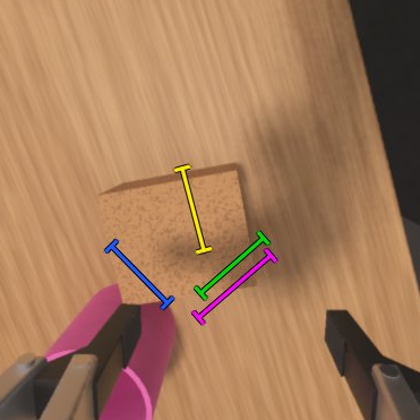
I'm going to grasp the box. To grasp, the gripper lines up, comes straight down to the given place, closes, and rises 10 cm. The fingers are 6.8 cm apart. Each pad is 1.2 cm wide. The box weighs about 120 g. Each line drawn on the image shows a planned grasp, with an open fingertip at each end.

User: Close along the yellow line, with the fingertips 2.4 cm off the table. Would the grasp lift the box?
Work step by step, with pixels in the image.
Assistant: Open fingertips: (182, 168) and (203, 250)
Way in: a finger hits the box at (208, 265).
Answer: No.
